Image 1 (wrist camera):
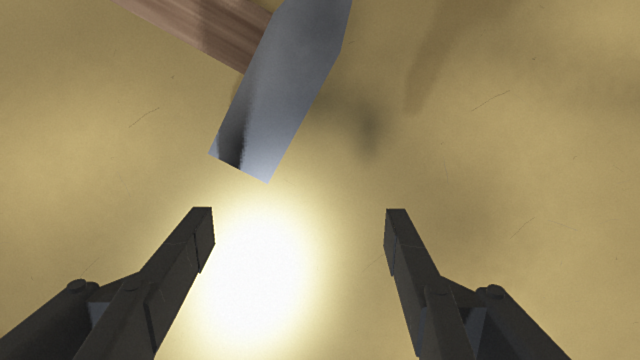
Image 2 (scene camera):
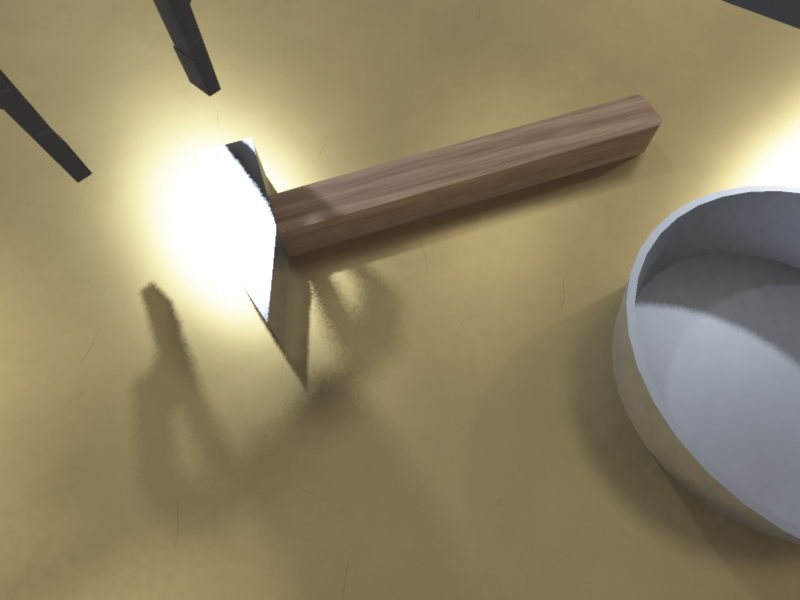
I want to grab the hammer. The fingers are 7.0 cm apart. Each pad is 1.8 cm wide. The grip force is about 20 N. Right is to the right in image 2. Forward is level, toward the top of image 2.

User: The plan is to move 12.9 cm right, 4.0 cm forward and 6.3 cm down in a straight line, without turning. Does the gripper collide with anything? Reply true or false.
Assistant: true
